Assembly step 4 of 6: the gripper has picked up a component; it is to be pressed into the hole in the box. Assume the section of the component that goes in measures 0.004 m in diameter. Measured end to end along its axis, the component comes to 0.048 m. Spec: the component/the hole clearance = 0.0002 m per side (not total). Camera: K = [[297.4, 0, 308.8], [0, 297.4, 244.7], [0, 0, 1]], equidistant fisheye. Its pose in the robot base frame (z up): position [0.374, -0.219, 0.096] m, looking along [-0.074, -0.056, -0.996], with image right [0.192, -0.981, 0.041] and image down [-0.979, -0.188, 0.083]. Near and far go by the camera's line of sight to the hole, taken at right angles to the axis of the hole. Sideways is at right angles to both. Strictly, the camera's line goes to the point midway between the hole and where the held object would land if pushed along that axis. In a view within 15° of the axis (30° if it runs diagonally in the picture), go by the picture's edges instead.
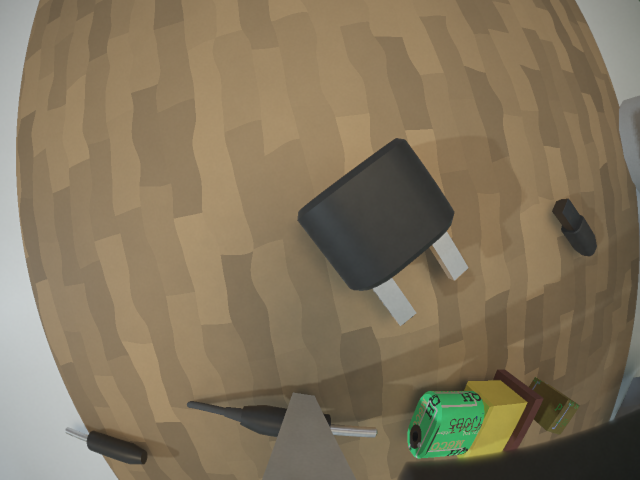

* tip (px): (376, 432)
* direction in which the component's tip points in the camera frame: [0.98, 0.18, 0.03]
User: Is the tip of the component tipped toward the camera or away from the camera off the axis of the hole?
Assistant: toward
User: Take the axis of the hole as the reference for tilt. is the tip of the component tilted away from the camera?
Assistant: no
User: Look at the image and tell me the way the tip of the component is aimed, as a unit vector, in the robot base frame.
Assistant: [0.01, -1.00, 0.03]
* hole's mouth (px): (415, 436)
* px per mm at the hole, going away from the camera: 1.3
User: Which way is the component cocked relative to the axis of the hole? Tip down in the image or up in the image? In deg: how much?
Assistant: down, 1 degree
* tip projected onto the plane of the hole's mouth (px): (413, 432)
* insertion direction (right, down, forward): [0.98, 0.19, 0.06]
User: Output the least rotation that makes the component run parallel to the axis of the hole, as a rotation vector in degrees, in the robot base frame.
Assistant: [2, 0, -1]
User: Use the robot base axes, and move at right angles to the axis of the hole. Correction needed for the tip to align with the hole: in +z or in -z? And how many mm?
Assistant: +z, 2.5 mm
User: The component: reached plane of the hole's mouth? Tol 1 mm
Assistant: no
